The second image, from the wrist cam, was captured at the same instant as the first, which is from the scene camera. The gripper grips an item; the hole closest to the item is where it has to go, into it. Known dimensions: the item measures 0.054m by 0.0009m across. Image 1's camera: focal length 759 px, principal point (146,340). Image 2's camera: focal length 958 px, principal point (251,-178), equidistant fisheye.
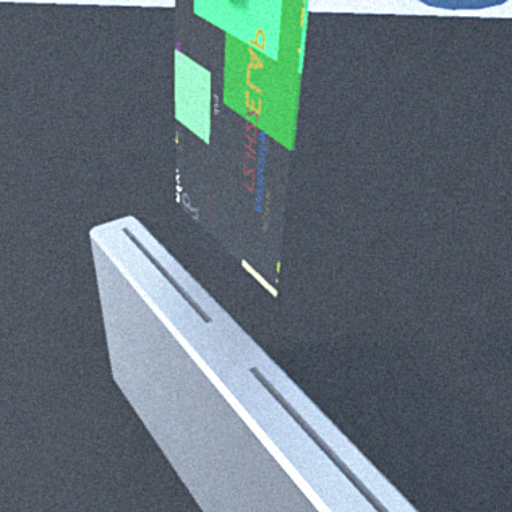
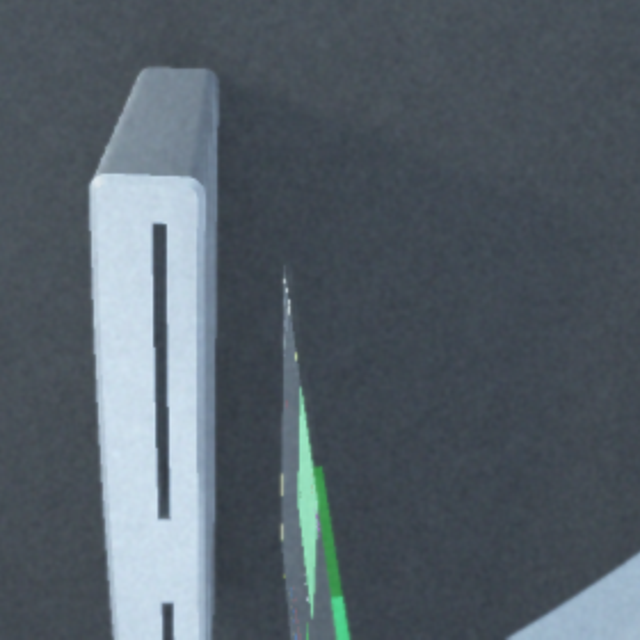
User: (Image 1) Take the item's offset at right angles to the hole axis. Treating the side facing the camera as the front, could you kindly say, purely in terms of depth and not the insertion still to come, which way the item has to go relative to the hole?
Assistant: Toward the front

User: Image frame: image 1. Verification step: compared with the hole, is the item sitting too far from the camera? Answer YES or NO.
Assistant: YES

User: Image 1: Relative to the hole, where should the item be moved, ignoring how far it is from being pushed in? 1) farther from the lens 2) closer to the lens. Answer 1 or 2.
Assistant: 2

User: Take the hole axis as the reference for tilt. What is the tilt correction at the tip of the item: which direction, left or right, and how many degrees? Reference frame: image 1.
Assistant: Right, 3°

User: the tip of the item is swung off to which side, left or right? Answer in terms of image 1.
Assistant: left

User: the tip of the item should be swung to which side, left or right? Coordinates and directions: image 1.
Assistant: right

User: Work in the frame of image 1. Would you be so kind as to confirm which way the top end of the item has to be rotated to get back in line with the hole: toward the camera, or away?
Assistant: Away

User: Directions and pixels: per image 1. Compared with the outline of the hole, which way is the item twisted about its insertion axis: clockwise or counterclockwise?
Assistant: It's twisted counterclockwise.

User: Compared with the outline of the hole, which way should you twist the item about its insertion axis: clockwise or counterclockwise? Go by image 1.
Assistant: Twist it clockwise.

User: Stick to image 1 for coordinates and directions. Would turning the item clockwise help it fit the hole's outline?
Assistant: Yes.

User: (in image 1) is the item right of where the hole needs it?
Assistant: yes

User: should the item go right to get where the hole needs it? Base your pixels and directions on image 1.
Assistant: no
